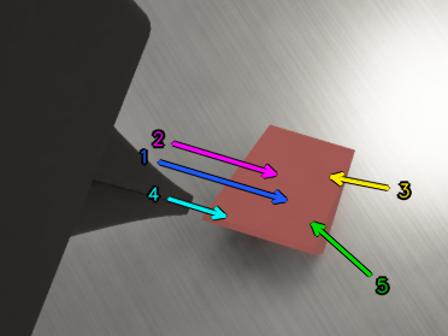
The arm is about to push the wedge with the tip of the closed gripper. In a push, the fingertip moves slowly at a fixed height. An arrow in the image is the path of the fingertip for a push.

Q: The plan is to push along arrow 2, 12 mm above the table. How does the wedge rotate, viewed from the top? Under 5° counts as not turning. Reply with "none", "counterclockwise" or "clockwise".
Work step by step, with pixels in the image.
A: The push goes from (173, 143) to (274, 174).
In the image, it goes mostly right.
The center of mass is at (286, 199).
The push's line passes above the center of mass.
Pushing right, above the center of mass, turns it clockwise.
Answer: clockwise
